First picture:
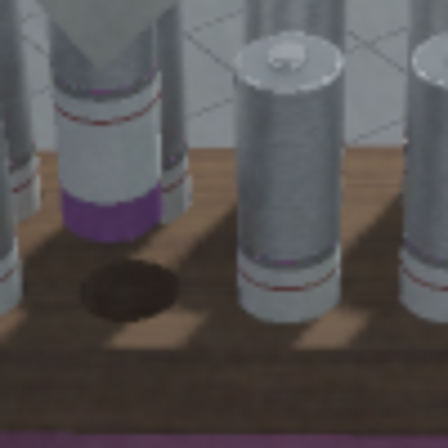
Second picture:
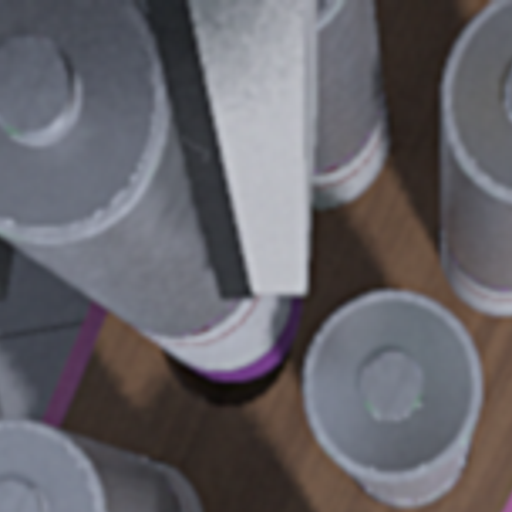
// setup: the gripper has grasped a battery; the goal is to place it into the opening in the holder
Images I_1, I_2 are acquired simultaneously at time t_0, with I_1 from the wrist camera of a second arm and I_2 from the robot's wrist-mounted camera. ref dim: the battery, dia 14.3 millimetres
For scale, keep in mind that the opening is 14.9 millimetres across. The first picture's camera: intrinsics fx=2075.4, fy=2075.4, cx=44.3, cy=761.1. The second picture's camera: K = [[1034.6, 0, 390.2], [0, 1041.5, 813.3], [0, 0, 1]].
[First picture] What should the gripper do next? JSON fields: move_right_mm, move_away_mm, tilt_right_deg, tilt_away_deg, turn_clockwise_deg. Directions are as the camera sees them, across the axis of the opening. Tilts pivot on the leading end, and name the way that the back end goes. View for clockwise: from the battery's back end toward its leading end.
{"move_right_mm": 1.7, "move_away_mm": -2.4, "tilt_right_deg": -1, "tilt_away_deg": 1, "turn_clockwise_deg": 0}
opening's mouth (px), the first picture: (129, 290)
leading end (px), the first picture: (112, 213)
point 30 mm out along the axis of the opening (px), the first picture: (116, 106)
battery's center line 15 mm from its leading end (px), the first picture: (107, 120)
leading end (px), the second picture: (231, 304)
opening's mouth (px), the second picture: (226, 336)
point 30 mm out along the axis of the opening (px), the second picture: (155, 261)
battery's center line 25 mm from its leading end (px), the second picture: (163, 231)
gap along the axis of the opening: 11.6 mm
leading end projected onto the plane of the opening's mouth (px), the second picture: (251, 329)
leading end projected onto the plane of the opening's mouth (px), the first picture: (117, 281)
